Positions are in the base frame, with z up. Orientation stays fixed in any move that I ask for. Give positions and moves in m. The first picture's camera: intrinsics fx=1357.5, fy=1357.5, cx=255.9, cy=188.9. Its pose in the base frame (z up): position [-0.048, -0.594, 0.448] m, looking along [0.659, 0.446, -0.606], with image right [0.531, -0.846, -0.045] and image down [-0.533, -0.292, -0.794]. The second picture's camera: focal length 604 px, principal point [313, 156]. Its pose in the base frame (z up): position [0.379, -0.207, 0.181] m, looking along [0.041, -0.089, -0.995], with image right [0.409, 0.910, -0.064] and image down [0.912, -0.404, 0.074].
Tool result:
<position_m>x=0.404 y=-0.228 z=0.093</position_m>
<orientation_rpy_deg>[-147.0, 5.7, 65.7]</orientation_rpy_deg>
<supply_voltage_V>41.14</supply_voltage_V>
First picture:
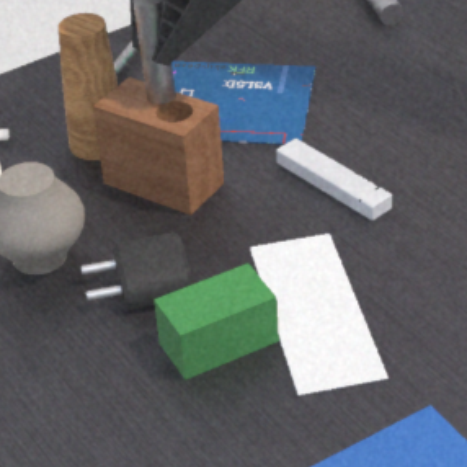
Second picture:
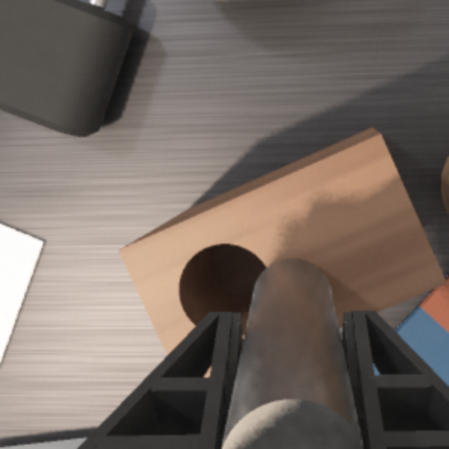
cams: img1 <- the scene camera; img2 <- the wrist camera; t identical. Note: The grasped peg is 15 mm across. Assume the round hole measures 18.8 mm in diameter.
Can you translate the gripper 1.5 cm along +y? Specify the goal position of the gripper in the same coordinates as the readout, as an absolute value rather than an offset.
x=0.404 y=-0.213 z=0.093
